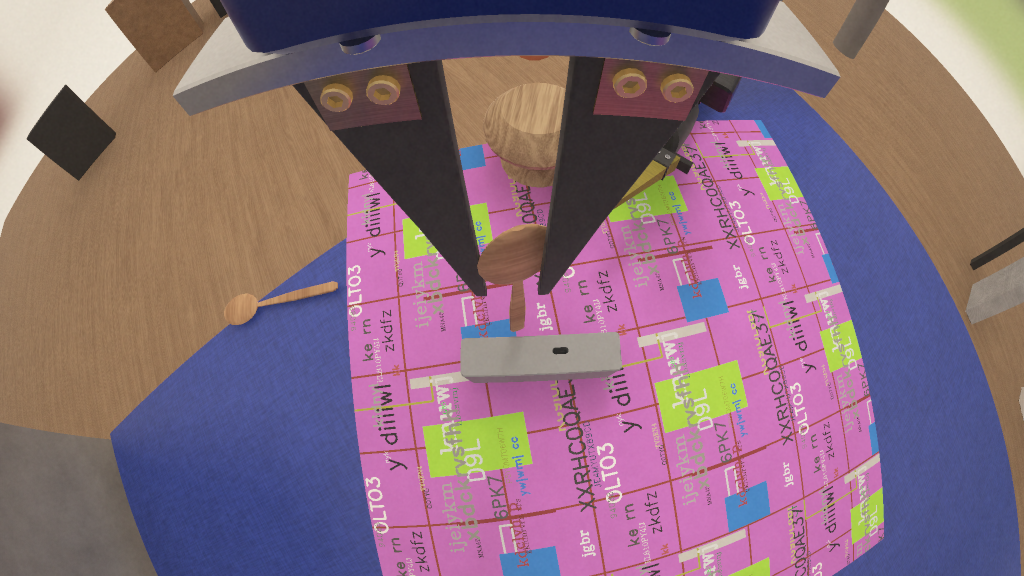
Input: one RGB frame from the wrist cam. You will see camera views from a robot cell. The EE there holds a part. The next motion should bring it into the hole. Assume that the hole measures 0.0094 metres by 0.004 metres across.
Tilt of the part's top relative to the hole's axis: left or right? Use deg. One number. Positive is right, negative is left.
+2
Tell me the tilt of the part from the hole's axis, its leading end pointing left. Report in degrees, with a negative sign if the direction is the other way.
+2
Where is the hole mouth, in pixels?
(560, 350)
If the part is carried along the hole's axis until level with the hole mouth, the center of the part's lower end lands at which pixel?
(517, 329)
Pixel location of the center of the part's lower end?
(517, 329)
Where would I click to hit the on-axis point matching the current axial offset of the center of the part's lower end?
(560, 350)
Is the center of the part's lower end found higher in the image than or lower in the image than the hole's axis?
Higher
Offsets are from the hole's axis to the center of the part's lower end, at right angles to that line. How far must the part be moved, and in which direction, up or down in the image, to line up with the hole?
12.8 mm down
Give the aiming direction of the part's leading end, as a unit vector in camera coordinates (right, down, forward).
[0.01, 0.33, 0.94]
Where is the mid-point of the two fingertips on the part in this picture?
(512, 291)
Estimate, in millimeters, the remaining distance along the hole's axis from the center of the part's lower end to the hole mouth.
Unclear when looking along the axis: about 0 to 13 mm. A side view would help.
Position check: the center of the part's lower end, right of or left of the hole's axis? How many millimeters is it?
Left, 24.8 mm
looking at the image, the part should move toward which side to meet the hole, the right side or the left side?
the right side
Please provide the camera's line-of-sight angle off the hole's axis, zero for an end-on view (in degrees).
11°
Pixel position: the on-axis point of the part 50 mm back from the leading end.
(517, 304)
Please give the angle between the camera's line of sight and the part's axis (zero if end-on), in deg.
13°
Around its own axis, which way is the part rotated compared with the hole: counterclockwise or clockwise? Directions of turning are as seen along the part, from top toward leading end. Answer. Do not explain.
Counterclockwise
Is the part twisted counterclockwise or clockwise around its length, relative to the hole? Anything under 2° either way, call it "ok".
Counterclockwise
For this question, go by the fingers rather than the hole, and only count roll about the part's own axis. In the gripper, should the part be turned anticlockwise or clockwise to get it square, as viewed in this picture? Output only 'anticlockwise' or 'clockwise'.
clockwise
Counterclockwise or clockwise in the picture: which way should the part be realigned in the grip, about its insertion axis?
clockwise
